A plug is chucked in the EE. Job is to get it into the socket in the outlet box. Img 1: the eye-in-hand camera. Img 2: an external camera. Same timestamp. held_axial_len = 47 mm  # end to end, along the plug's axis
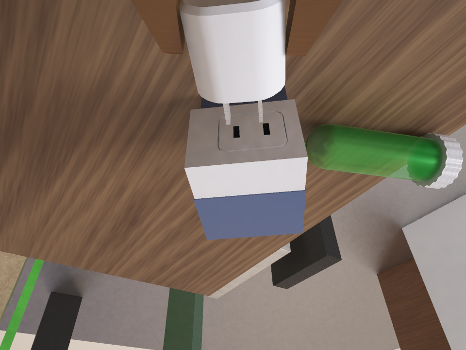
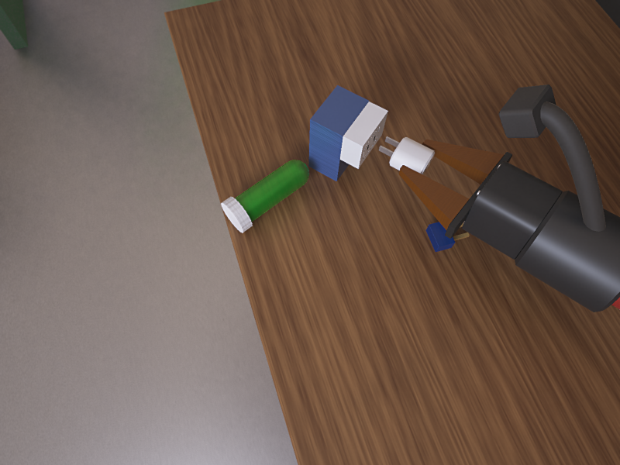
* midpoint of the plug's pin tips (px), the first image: (244, 118)
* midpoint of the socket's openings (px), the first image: (251, 130)
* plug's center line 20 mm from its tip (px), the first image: (239, 73)
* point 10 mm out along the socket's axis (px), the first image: (249, 111)
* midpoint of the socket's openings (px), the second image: (371, 142)
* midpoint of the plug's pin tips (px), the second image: (382, 143)
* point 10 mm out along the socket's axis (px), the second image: (380, 147)
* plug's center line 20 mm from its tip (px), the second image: (401, 152)
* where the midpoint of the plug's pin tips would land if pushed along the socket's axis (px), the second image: (372, 138)
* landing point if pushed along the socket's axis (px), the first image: (246, 138)

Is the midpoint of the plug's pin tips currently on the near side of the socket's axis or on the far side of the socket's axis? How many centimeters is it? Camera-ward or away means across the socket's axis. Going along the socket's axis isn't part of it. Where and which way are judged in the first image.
0.5 cm to the near side

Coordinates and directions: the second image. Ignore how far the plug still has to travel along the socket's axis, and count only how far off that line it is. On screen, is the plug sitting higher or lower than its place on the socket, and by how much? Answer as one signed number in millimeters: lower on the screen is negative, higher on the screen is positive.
+4 mm

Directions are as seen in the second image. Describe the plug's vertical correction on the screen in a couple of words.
Move it down
